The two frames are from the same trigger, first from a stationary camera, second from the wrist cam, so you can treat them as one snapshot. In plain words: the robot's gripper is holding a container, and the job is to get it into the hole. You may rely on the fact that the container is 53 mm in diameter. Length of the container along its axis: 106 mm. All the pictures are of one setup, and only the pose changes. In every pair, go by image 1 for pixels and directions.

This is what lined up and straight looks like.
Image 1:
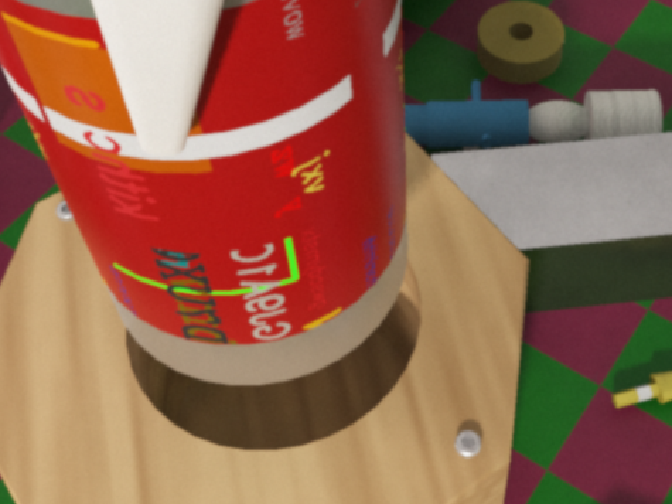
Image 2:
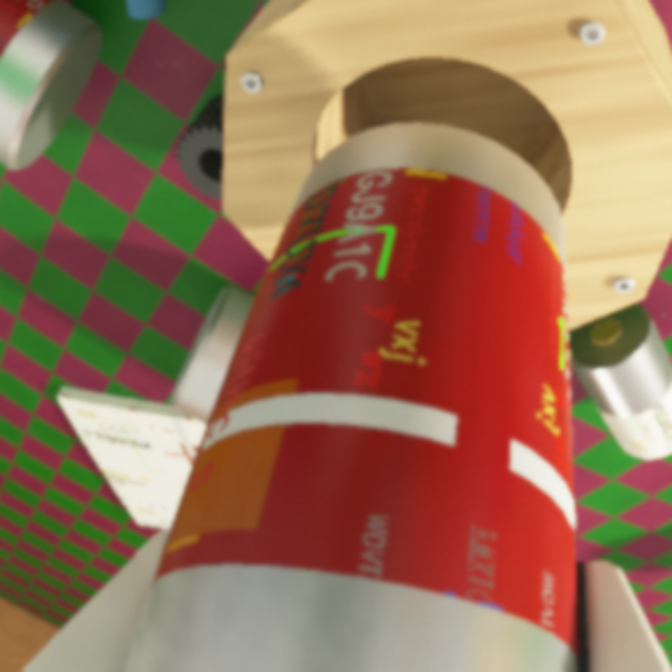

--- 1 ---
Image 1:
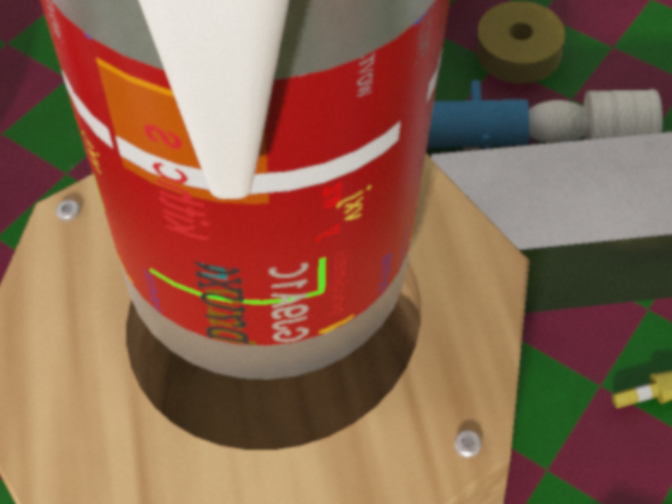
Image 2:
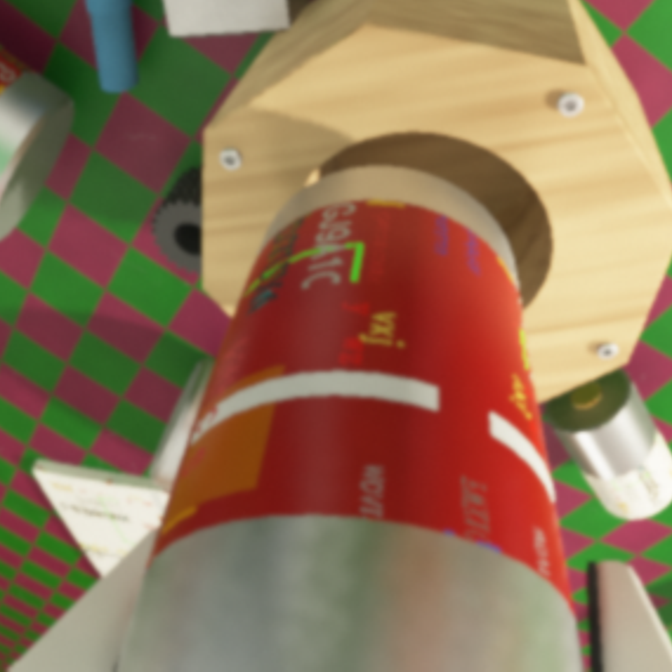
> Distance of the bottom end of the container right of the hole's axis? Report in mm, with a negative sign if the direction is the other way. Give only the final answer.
1.3
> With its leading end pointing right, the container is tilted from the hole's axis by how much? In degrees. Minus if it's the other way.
-4
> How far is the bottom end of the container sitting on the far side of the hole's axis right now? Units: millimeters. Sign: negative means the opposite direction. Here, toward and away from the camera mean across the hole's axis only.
6.2
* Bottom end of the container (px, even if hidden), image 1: [268, 254]
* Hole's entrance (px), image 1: [274, 311]

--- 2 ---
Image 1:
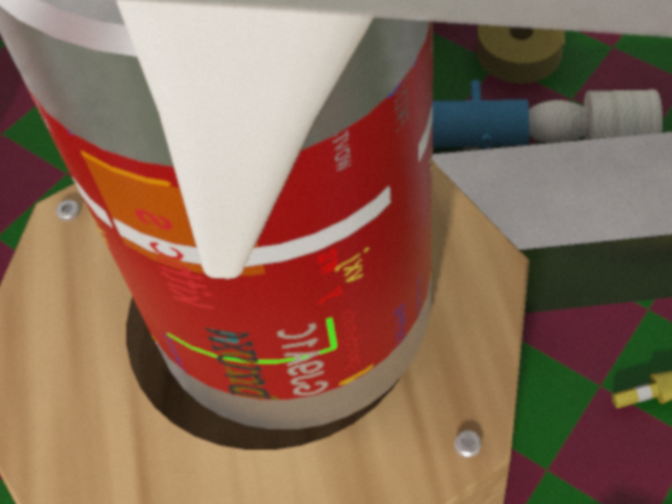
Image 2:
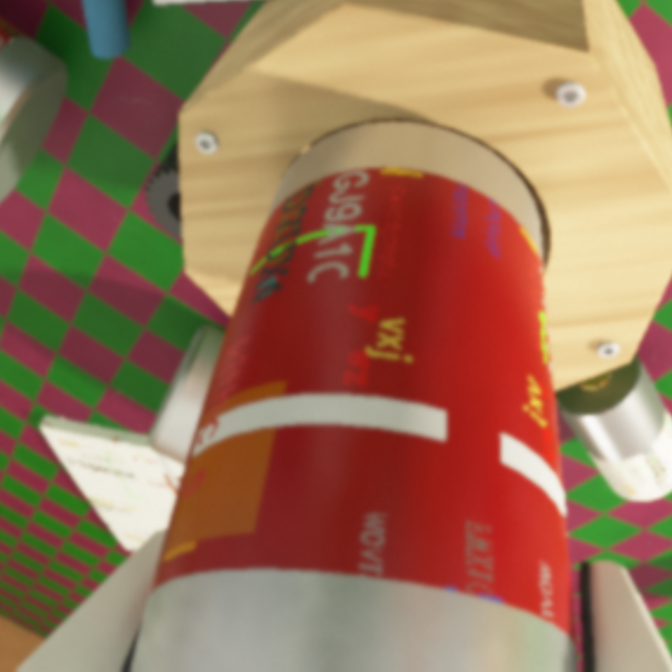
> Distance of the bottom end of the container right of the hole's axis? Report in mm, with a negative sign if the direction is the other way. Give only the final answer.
4.2
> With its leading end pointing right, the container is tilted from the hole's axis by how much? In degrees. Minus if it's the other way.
1
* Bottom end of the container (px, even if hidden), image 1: [295, 302]
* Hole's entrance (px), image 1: [274, 311]

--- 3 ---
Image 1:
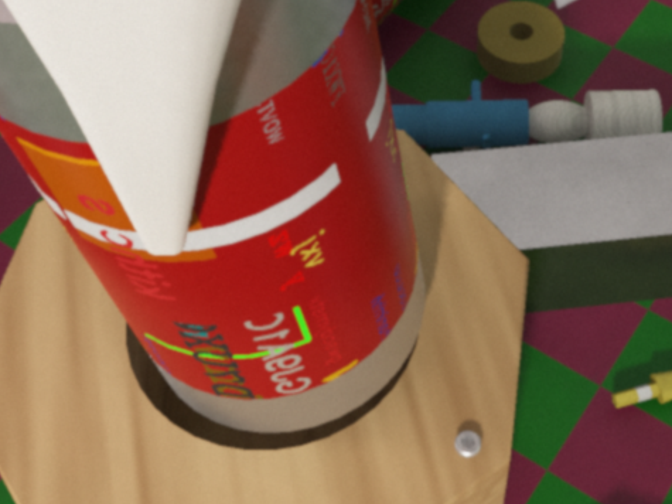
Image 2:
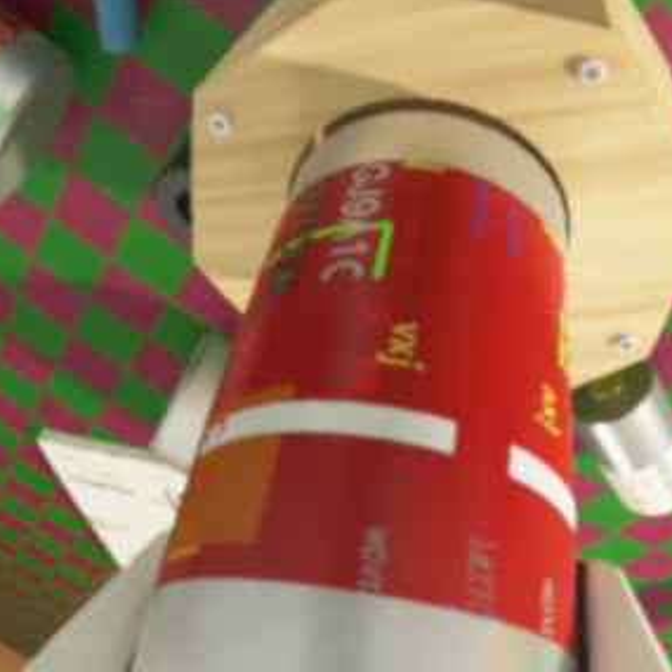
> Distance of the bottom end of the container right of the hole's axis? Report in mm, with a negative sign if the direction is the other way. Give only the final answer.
3.1
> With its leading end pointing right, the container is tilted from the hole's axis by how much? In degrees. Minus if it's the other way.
5
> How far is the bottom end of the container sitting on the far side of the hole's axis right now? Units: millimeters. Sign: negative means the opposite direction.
-1.4
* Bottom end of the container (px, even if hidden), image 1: [290, 308]
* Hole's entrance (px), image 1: [274, 311]

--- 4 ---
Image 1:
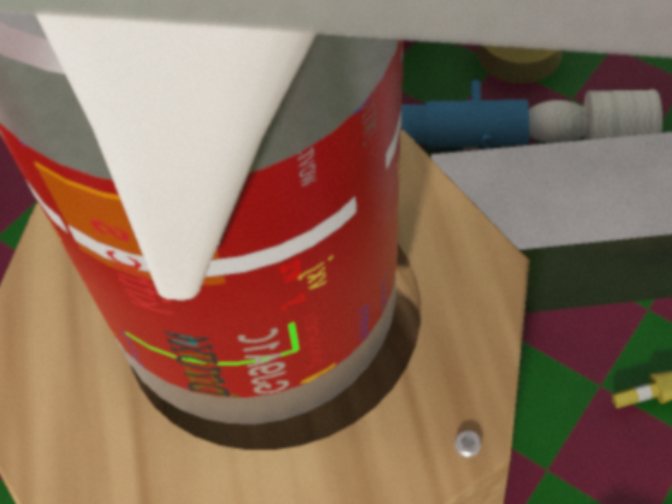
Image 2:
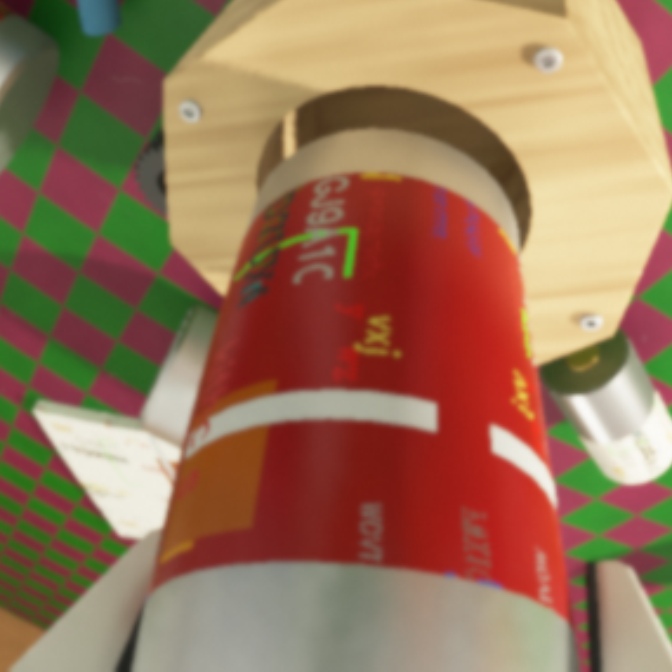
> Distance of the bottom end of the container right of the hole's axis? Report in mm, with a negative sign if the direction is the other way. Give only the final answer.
-2.3
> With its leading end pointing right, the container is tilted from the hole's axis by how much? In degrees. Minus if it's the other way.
0
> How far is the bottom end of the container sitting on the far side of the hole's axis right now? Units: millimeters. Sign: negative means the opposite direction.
1.2
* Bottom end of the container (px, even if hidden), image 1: [257, 292]
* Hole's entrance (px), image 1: [274, 311]
